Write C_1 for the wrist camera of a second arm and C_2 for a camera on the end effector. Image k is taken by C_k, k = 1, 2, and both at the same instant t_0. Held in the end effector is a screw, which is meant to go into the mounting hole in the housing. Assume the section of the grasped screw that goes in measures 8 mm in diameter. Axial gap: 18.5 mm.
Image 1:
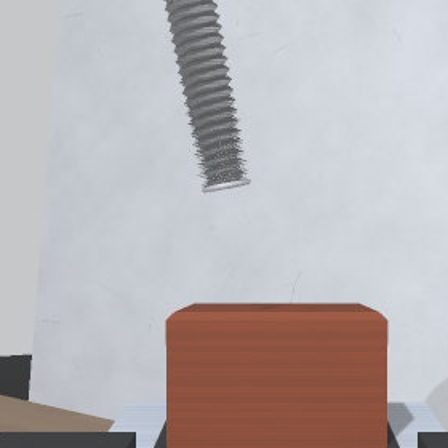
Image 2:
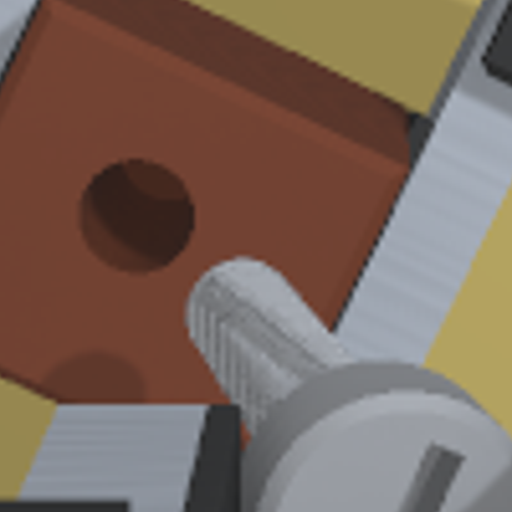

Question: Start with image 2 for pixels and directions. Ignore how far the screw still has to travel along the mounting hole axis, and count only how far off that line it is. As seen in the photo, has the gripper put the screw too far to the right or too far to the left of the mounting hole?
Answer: It has put it too far to the right.
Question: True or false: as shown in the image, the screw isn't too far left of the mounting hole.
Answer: True
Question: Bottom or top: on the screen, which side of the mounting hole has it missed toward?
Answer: bottom
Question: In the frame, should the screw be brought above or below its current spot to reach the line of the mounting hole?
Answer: Above
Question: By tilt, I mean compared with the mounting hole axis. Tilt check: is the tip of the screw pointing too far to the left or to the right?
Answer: left
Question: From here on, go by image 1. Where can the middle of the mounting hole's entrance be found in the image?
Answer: (288, 307)
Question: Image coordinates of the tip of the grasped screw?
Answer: (226, 188)
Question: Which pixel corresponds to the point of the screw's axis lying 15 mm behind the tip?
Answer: (207, 90)
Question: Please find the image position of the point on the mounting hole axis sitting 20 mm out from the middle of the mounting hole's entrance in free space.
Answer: (289, 179)
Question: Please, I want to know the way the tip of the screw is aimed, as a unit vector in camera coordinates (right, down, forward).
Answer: [0.19, 0.97, 0.14]
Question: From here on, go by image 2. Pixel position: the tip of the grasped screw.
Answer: (240, 310)
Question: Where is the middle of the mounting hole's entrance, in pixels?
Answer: (136, 216)
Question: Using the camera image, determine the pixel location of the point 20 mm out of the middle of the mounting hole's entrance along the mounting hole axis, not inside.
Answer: (109, 268)
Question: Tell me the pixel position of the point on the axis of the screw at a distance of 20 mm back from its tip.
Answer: (288, 378)
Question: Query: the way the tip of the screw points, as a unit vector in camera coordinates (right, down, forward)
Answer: [-0.21, -0.16, 0.97]
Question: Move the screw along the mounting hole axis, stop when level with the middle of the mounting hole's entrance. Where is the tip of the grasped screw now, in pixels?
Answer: (253, 259)
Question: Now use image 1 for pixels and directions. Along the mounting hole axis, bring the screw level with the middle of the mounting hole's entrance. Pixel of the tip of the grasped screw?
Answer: (227, 308)
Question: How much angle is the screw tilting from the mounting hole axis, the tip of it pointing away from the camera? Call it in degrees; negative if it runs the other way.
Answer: 5
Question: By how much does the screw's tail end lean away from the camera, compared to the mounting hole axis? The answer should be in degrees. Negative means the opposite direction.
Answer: -5
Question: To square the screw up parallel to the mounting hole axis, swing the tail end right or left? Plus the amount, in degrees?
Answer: 11° right
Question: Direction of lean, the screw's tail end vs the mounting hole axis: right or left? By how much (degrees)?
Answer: 11° left
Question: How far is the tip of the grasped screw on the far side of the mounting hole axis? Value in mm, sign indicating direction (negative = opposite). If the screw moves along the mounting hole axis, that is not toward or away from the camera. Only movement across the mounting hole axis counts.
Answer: -0.7
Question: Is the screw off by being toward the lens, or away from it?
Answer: Toward the lens, 0.7 mm.
